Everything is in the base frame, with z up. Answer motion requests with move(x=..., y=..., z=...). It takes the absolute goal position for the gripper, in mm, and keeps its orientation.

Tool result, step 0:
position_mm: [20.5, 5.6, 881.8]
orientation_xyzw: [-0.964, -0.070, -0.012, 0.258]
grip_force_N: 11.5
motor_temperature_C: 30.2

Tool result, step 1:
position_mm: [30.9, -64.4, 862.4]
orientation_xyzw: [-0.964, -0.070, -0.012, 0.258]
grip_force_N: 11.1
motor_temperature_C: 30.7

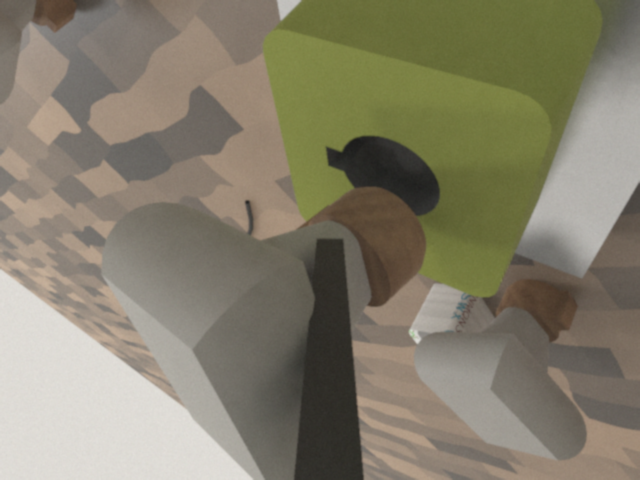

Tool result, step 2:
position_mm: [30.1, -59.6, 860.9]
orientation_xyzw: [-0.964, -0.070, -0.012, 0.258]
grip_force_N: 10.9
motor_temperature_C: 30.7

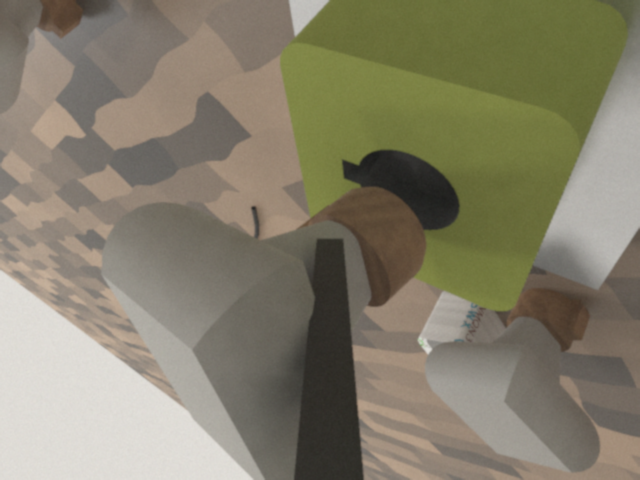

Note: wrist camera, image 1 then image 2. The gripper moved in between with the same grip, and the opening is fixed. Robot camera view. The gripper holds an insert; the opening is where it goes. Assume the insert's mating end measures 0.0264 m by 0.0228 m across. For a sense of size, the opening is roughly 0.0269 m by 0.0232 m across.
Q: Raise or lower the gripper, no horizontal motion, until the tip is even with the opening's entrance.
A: move(x=30.1, y=-59.6, z=855.8)
